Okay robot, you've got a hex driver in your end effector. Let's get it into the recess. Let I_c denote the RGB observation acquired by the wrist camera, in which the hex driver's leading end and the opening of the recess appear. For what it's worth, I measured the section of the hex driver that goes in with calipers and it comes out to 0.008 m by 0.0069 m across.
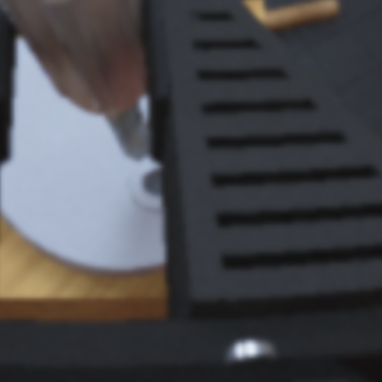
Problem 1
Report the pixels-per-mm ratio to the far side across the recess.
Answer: 3.5
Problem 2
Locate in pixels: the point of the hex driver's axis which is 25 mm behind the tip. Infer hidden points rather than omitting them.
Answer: x=129, y=127
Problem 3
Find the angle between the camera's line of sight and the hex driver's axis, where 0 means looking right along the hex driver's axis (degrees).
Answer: 11
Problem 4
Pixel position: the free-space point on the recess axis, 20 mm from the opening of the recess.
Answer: x=162, y=160
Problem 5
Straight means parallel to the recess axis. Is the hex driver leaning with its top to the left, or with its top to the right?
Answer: Top to the left
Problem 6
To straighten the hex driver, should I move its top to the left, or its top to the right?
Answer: Top to the right
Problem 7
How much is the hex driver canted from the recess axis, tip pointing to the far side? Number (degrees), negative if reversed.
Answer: 10
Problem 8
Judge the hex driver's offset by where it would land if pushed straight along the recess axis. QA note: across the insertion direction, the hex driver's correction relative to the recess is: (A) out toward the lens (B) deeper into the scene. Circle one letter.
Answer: A
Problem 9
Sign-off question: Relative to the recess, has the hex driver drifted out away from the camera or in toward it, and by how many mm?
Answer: Out away from the camera, 2.1 mm
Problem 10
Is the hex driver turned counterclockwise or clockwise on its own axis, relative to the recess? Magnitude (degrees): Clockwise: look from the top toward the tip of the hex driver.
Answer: Can't tell exactly from this view: somewhere between 11 deg clockwise and 19 deg counterclockwise. I'd look again from closer, or from another side.
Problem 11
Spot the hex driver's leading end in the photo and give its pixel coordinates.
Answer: x=137, y=147
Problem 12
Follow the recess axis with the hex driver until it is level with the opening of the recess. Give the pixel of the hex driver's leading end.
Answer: x=133, y=170
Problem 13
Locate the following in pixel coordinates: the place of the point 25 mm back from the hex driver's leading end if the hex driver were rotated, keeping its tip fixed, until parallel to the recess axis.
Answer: x=143, y=113
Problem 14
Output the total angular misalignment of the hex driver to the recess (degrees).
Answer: 11
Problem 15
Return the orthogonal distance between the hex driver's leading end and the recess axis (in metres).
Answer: 0.0071
